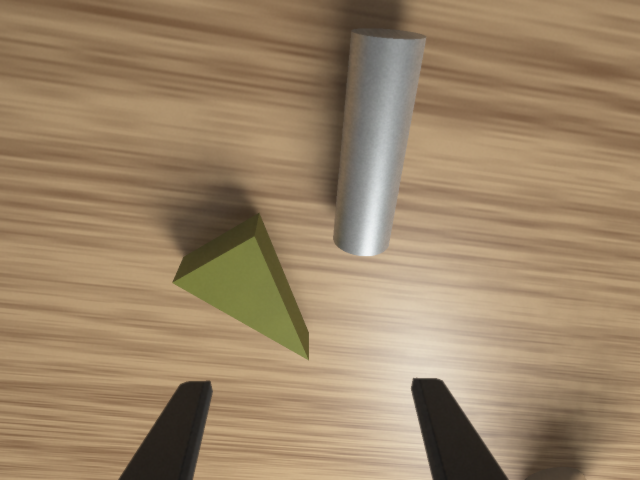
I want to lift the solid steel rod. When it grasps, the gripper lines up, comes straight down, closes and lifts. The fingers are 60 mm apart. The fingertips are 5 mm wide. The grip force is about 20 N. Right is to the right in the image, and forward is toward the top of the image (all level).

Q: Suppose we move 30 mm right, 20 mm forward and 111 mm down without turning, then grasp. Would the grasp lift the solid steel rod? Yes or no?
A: Yes
